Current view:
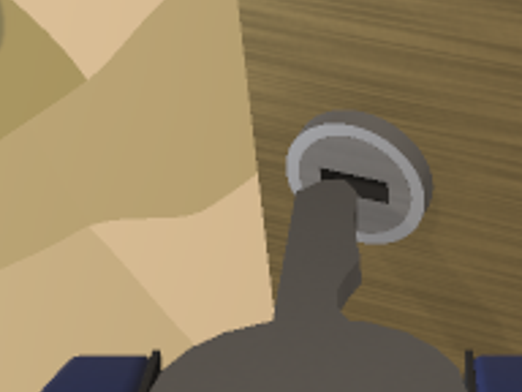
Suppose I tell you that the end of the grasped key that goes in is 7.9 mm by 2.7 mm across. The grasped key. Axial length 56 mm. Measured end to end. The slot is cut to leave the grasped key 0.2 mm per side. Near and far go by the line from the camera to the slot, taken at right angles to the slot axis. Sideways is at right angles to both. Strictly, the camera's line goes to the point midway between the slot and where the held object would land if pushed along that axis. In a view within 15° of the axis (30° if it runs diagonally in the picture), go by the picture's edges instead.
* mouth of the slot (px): [354, 185]
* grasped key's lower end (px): [334, 191]
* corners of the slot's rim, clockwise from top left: [319, 167], [388, 182], [388, 204], [321, 189]
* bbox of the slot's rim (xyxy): [319, 167, 388, 204]
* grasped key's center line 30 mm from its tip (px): [318, 331]
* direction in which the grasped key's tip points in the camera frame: [0.00, -0.40, 0.92]
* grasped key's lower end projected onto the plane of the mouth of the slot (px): [353, 161]
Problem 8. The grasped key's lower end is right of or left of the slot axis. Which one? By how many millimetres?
left, 1.5 mm
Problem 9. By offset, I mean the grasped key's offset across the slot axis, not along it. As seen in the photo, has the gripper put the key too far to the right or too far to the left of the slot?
It has put it too far to the left.
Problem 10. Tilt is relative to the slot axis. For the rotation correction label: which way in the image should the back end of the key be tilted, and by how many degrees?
Left, 11°
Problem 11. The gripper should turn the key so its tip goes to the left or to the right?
So the tip goes to the right.
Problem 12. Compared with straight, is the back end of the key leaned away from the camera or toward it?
Toward the camera
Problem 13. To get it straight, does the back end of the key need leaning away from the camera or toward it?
Away from the camera
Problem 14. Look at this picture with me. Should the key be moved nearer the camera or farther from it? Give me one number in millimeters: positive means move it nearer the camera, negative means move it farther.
-3.1 mm
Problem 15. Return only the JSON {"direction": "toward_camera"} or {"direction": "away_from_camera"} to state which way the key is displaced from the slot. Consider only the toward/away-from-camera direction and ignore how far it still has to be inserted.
{"direction": "toward_camera"}
